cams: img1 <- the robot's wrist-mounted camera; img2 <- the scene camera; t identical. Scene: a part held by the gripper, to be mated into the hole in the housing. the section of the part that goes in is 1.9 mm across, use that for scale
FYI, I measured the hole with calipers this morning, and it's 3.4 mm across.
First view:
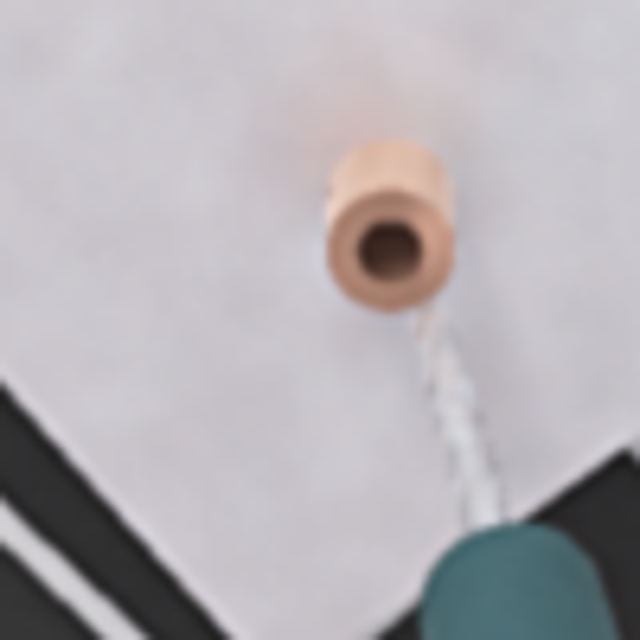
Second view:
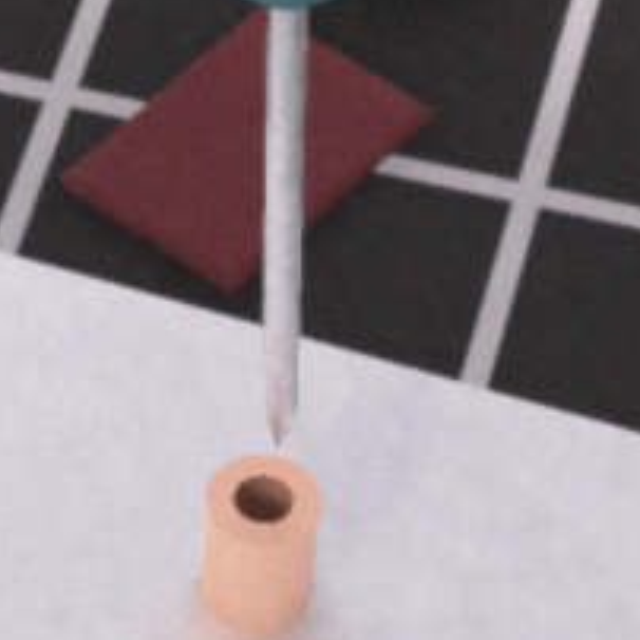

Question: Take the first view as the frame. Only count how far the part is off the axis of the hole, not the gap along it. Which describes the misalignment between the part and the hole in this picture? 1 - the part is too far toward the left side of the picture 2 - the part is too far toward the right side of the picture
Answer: 2
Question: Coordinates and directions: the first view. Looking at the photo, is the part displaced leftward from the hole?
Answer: No
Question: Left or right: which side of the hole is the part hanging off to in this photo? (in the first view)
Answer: right
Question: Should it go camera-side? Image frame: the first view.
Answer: Yes.
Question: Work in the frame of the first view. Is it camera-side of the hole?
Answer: No.
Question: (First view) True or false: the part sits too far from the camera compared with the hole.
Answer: True
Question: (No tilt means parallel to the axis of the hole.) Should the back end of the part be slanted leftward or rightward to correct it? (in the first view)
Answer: It should be slanted leftward.
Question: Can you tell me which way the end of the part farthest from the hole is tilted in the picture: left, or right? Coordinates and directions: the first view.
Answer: Right
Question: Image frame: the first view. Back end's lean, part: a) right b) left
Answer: a
